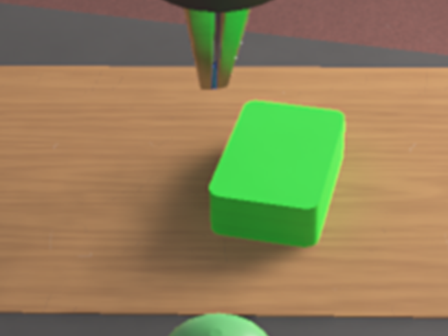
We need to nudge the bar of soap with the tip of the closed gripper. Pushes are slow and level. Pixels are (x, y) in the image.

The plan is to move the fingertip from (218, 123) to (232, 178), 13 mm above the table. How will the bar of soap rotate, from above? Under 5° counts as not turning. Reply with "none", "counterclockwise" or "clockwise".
counterclockwise
